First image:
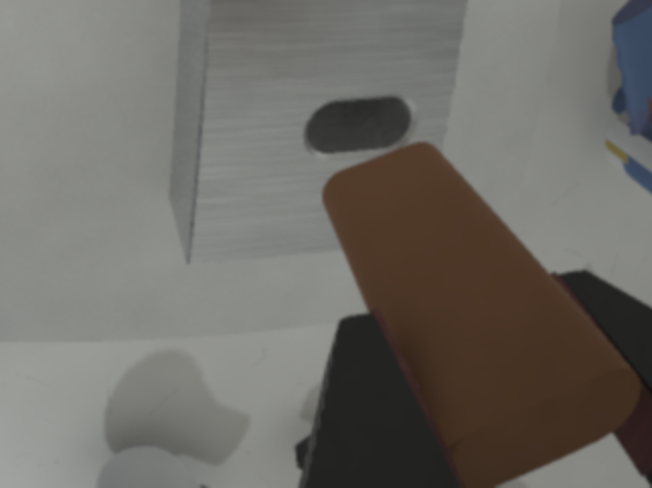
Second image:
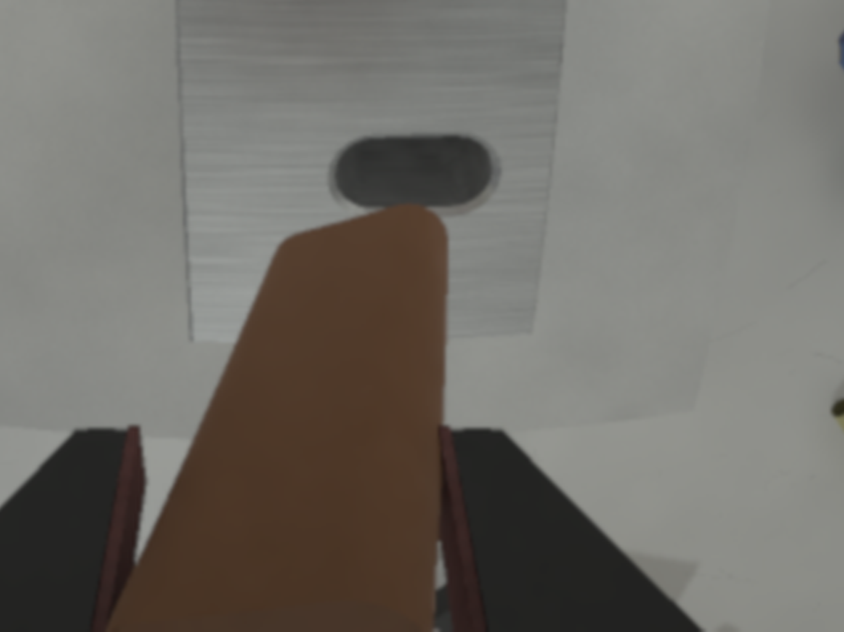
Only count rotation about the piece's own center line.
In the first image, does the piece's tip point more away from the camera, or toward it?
away
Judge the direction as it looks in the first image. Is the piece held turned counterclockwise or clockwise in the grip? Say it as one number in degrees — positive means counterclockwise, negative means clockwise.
19
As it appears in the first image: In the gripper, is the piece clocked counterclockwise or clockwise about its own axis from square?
counterclockwise
